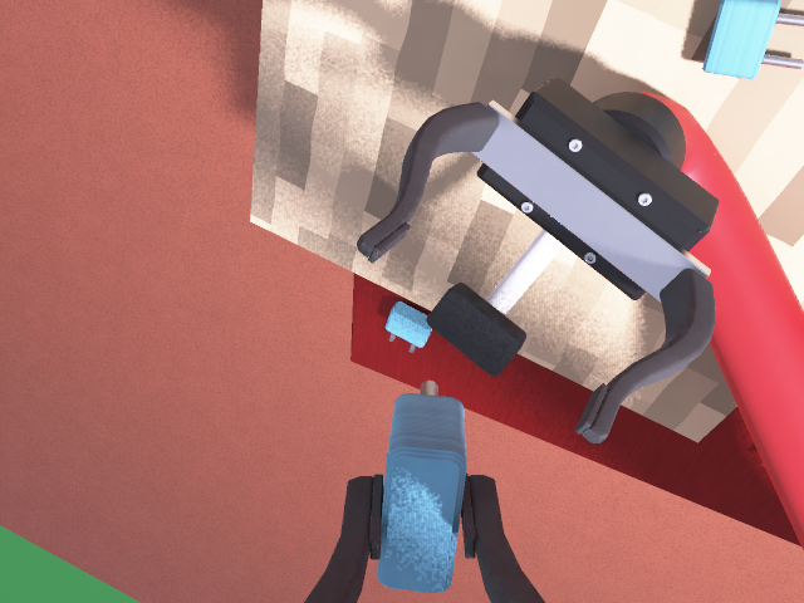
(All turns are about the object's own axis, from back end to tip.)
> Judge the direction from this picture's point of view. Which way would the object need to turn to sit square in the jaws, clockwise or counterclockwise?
counterclockwise
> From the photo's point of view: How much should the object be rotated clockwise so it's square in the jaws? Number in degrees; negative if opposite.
-6
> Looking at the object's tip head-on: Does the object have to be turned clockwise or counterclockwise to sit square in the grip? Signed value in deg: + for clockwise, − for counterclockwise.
6
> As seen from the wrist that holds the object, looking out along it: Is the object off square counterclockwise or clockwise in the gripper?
clockwise
